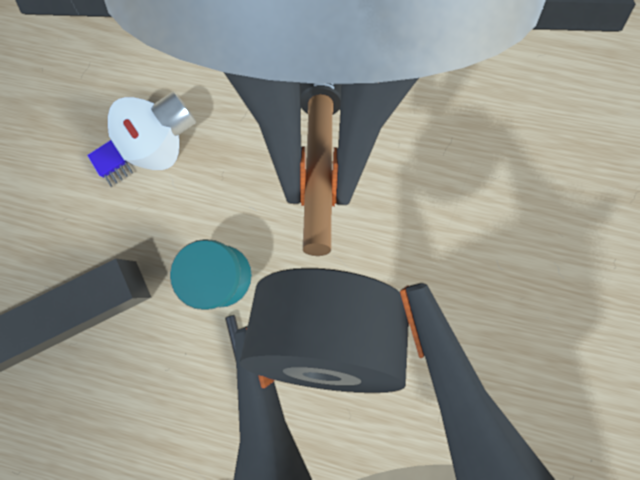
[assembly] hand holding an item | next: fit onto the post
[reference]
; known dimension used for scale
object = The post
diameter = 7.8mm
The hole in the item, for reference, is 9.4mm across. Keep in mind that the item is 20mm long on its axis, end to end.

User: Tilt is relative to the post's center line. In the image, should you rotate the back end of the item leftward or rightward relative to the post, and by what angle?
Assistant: Rightward, 6°

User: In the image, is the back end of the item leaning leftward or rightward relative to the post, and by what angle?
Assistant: Leftward, 6°

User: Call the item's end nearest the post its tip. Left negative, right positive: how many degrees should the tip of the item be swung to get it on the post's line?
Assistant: -6°

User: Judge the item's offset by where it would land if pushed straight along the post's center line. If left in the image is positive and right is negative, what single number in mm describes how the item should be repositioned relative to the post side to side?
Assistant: +4.2 mm
